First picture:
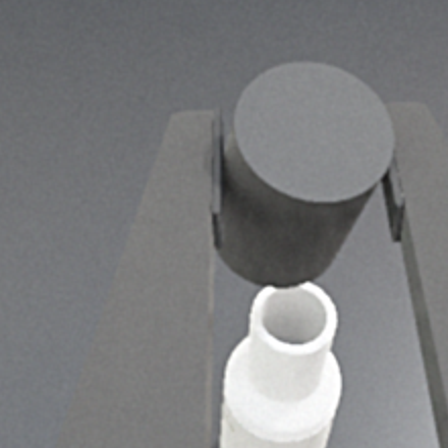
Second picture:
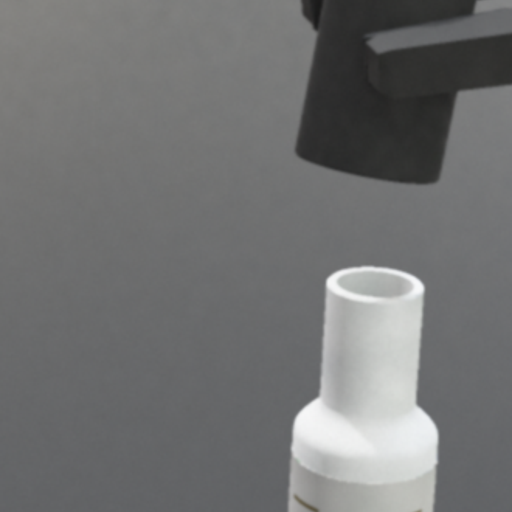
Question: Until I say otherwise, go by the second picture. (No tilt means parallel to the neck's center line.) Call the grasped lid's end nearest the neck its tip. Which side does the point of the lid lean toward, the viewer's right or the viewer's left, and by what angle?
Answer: The viewer's left, 8°

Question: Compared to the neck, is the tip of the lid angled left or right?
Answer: Left.

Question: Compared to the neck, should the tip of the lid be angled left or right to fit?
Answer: Right.

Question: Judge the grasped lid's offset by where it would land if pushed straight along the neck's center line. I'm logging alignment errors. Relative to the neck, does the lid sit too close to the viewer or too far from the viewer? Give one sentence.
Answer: It sits too close to the viewer.

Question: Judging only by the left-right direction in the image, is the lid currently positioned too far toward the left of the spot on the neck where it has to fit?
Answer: Yes

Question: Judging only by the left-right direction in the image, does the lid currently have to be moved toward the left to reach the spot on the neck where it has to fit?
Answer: No

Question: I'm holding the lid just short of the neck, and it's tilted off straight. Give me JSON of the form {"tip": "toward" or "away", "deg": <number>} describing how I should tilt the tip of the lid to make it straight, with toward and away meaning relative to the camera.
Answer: {"tip": "away", "deg": 9}

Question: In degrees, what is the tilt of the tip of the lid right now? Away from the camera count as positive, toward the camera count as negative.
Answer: -9°
